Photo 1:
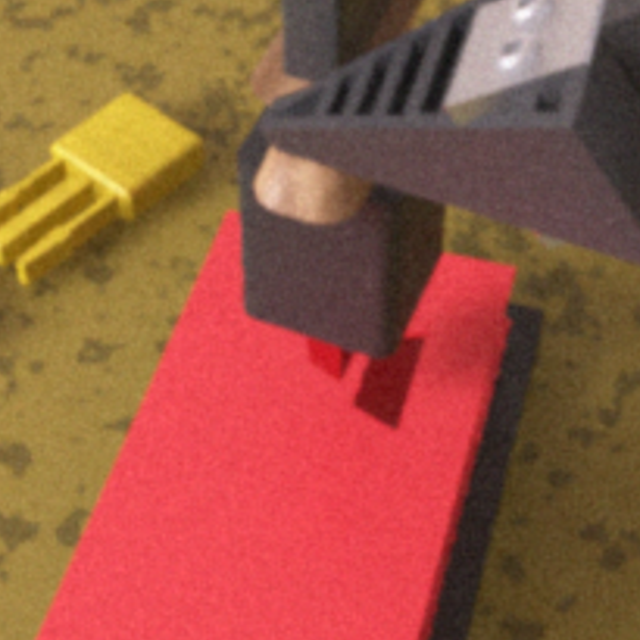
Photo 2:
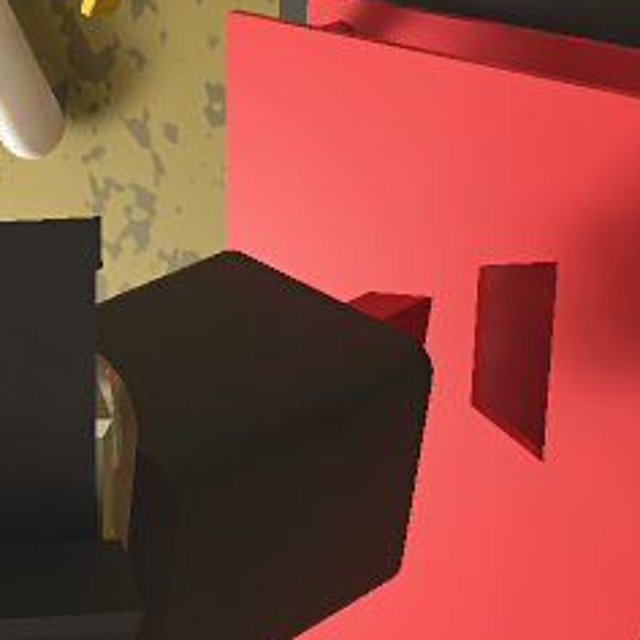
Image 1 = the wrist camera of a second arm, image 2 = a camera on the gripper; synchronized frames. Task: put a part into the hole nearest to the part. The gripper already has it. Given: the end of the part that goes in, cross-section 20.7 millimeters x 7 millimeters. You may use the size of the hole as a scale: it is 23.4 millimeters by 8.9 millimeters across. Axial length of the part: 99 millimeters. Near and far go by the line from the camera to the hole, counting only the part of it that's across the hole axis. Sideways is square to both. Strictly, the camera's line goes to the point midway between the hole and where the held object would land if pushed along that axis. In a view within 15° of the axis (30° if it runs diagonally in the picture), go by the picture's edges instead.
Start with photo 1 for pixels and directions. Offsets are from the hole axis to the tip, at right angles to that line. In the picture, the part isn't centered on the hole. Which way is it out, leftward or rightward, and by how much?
Leftward, 7.9 mm

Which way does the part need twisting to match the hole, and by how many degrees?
Counterclockwise, 6°
